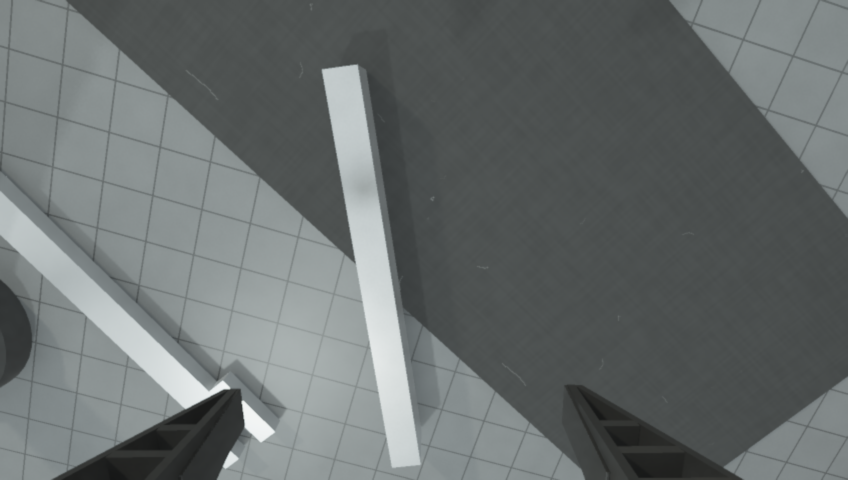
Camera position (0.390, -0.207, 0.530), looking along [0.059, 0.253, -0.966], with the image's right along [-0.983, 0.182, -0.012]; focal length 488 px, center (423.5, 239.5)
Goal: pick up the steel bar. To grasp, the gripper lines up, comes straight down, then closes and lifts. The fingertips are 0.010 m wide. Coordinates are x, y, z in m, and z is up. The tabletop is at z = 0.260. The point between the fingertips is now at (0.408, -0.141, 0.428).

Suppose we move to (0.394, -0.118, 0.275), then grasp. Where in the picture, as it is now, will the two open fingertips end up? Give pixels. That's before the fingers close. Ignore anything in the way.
(382, 274) and (520, 272)

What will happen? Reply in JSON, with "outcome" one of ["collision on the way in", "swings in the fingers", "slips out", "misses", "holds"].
{"outcome": "collision on the way in"}
